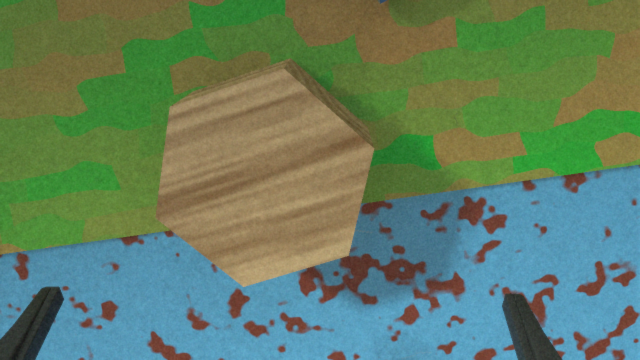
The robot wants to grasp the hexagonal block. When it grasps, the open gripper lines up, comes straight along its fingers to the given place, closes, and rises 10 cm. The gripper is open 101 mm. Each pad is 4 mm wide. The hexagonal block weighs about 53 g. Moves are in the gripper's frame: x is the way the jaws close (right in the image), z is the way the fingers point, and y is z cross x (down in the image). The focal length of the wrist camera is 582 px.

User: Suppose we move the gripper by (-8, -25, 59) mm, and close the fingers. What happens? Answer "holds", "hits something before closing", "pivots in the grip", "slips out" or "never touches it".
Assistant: slips out

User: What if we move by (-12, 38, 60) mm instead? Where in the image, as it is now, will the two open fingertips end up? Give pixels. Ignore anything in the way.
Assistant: (120, 237) and (408, 241)
